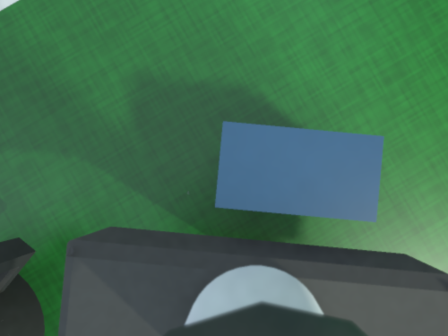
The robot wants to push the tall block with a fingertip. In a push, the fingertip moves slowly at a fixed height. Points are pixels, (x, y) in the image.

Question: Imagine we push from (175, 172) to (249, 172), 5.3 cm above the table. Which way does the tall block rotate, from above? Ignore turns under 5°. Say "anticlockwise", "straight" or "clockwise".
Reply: straight
